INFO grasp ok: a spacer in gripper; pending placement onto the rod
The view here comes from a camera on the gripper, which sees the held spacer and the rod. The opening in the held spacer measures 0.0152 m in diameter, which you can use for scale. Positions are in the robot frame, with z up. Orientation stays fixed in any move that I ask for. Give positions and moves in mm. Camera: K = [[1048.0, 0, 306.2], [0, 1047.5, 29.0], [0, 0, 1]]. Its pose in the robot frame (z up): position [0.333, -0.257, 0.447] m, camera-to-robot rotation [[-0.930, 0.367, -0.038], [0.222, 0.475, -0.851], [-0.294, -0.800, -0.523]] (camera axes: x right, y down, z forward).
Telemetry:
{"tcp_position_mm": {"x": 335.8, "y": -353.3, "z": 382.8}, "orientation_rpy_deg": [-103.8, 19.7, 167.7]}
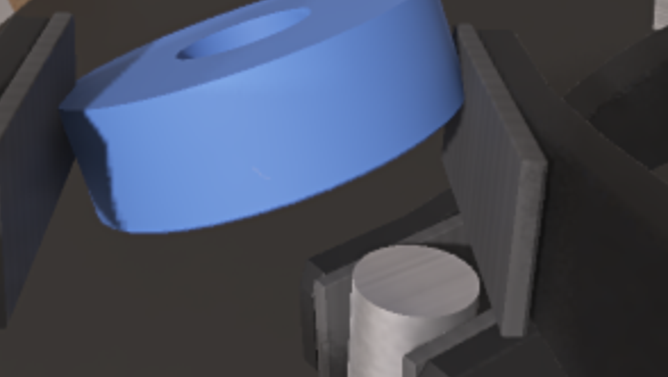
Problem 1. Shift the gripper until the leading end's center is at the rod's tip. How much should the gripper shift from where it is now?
{"x": -8.4, "y": 3.7, "z": -22.7}
